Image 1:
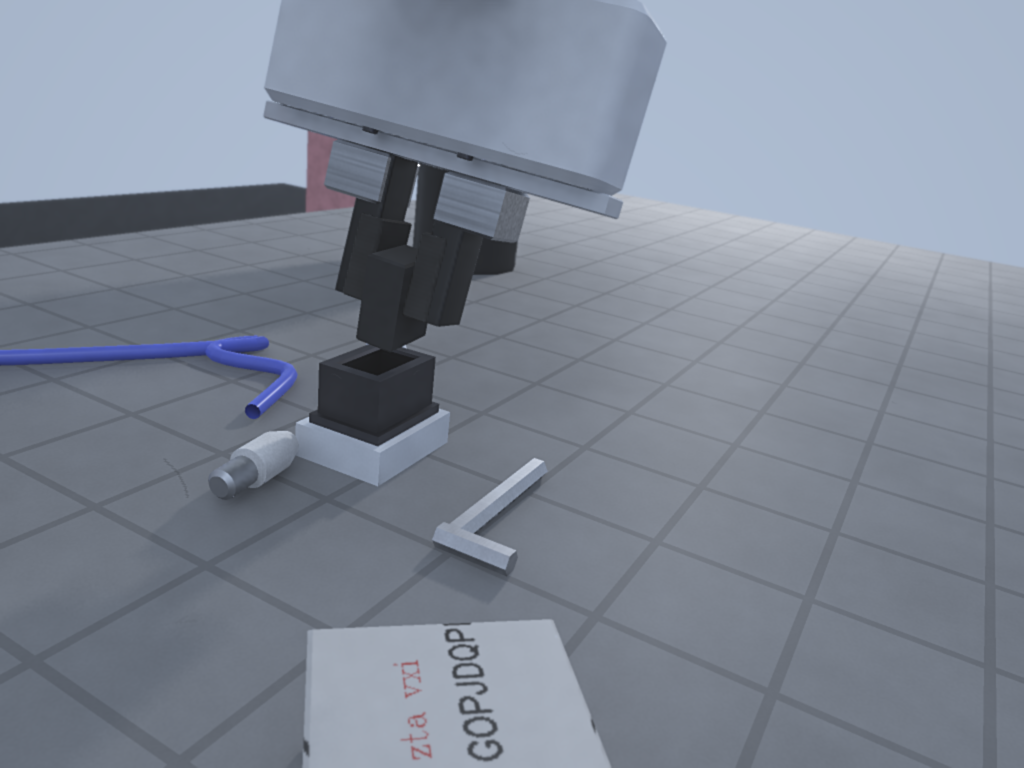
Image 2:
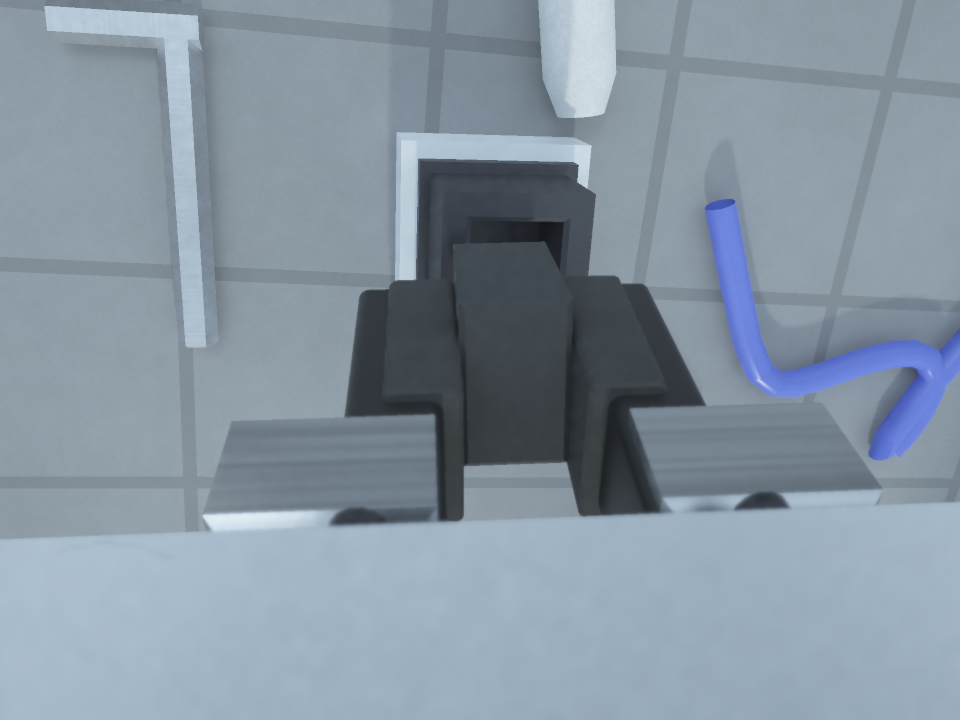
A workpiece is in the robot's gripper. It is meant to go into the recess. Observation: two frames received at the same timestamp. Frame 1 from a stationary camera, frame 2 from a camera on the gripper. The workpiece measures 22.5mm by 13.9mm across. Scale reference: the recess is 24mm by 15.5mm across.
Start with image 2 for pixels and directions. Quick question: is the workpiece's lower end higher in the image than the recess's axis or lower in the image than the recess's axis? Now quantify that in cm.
Lower, 0.01 cm

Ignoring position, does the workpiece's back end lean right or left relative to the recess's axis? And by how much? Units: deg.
Left, 6°

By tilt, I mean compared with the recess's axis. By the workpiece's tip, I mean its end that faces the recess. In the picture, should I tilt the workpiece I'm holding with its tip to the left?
Yes

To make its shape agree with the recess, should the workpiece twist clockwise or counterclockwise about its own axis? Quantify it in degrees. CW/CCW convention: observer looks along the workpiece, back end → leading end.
Clockwise, 4°

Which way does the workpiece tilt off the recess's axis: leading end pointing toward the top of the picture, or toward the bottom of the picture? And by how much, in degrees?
0°

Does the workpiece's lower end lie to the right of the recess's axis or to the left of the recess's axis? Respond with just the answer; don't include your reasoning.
Left
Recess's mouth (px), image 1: [379, 359]
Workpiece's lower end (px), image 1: [391, 338]
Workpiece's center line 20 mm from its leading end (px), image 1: [400, 283]
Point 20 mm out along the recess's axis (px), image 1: [382, 304]
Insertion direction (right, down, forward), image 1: [-0.11, 0.93, 0.36]
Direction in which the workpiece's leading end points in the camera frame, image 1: [-0.21, 0.89, 0.40]
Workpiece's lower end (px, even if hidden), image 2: [499, 311]
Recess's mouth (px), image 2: [514, 293]
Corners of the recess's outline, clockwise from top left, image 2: [471, 221], [565, 222], [553, 359], [465, 360]
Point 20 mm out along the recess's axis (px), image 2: [541, 333]
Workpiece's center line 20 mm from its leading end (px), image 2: [509, 357]
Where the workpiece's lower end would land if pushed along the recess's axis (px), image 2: [489, 295]
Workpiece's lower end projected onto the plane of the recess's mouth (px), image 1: [389, 362]
